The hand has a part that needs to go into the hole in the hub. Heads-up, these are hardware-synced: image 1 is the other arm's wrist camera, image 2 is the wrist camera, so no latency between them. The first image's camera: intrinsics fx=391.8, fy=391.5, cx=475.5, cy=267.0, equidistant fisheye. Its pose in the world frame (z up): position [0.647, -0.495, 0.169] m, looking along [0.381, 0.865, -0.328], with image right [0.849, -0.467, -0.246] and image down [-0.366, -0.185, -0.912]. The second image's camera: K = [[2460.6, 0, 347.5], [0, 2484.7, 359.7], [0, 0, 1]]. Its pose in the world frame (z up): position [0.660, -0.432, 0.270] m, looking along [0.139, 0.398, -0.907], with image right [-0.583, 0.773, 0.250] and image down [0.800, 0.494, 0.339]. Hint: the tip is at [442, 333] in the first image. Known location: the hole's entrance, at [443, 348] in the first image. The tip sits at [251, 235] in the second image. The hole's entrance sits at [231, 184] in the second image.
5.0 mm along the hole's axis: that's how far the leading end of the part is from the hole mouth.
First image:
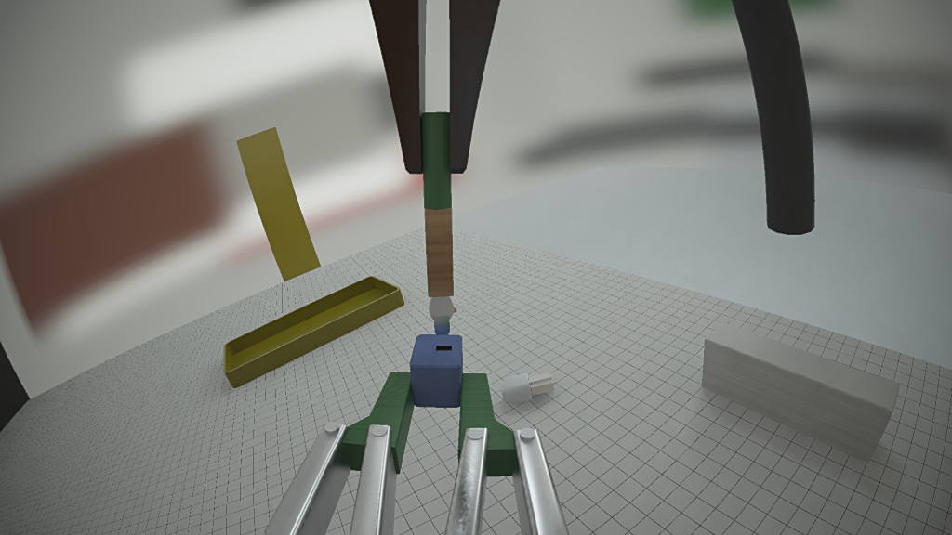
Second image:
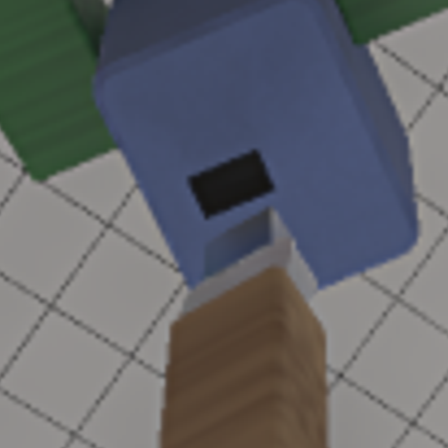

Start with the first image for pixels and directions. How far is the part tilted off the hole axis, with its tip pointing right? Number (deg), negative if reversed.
0
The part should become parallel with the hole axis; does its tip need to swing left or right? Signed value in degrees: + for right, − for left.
0
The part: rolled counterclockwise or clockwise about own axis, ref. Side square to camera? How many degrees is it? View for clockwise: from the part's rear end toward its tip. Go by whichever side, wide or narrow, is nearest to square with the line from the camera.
Hard to tell from this view: somewhere between 24° clockwise and 6° counterclockwise. I'd look again from closer, or from another side.
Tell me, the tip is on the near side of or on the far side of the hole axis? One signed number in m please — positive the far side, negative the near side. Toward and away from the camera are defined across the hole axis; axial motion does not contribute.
+0.0025
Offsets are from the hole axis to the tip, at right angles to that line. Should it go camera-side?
Yes.
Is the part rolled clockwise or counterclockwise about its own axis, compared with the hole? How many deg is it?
Counterclockwise, 7°
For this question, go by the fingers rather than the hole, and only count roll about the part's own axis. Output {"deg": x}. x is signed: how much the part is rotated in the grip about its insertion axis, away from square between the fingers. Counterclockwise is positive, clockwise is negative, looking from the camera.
{"deg": 7}
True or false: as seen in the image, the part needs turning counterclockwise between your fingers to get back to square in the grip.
False
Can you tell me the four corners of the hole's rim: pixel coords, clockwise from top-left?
[436, 345], [452, 345], [451, 350], [435, 350]
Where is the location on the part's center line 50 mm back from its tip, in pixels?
[437, 196]
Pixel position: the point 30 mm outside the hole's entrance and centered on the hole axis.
[440, 271]
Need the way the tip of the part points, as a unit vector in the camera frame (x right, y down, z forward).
[0.00, 0.94, 0.35]
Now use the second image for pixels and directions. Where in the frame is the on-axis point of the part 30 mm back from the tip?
[244, 428]
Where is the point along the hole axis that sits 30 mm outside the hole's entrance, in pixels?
[221, 364]
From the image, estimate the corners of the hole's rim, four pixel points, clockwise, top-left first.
[185, 178], [257, 148], [277, 190], [206, 219]
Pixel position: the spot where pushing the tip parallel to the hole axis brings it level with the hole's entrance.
[252, 209]
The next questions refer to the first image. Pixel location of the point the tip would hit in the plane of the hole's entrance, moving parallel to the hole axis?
[442, 344]
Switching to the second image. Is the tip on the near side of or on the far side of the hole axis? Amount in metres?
Far side, 0.0019 m
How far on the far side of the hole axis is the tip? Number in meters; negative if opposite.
+0.0019
